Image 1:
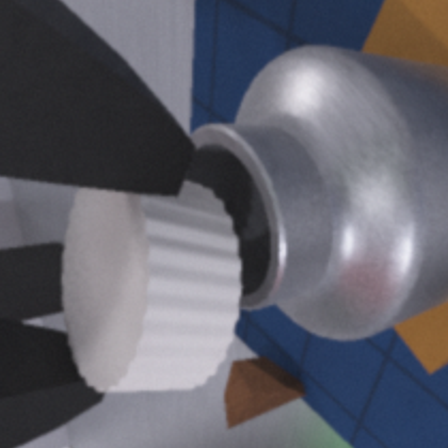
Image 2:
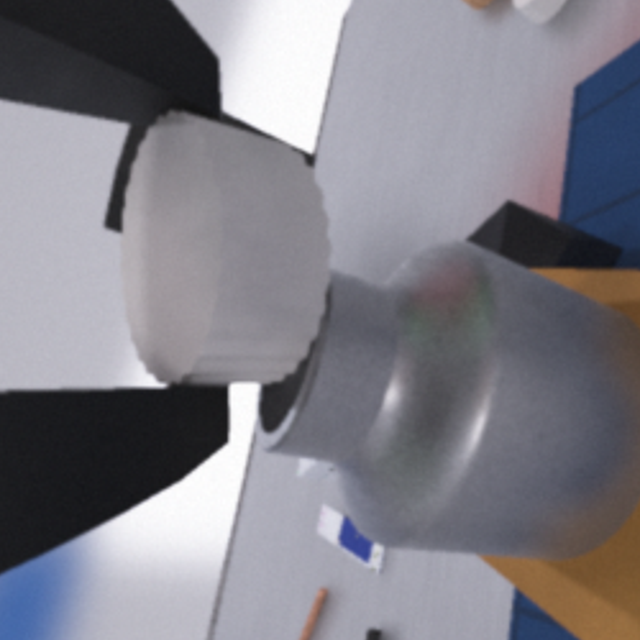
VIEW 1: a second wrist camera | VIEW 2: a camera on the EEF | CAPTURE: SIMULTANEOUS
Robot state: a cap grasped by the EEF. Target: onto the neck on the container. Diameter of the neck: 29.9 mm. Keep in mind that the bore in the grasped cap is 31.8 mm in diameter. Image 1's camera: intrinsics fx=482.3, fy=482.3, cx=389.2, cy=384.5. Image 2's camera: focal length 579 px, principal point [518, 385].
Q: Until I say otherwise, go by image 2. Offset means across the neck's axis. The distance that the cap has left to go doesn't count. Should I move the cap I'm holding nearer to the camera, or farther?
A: I should move it nearer.

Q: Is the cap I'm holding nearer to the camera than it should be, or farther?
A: It's farther than it should be.

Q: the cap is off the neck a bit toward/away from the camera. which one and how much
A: away, 2.4 mm

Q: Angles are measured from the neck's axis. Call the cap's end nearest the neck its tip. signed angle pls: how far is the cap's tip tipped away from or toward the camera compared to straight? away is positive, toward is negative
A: +15.4°

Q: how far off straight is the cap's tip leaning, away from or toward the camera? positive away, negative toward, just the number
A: +15.4°

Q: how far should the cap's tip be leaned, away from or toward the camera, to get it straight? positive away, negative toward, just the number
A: -15.4°

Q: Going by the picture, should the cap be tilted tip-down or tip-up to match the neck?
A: tip-down

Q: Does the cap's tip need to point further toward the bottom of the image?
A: Yes

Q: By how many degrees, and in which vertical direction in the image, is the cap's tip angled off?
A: 12.4° up

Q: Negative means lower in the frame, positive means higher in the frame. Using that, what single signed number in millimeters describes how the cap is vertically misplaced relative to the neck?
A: +12.1 mm

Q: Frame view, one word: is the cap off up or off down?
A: up
